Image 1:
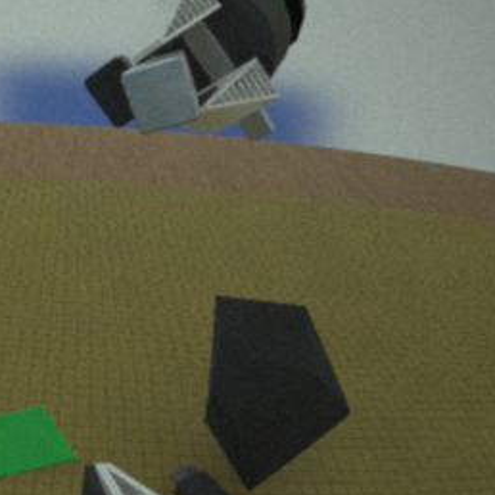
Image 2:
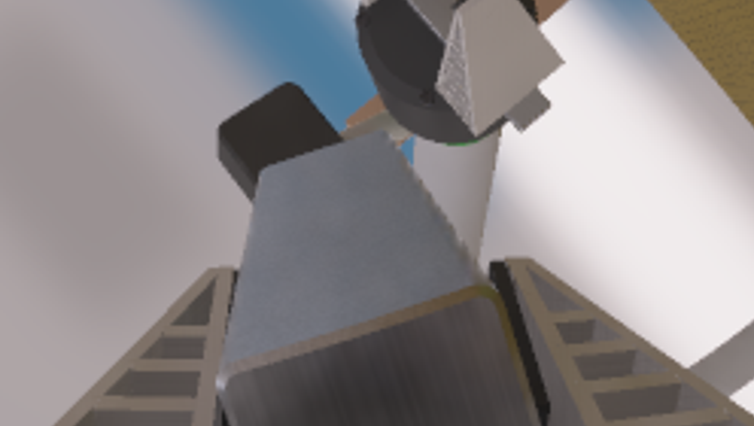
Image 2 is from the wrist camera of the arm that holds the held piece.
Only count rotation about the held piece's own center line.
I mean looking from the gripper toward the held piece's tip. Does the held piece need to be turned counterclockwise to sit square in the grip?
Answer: no
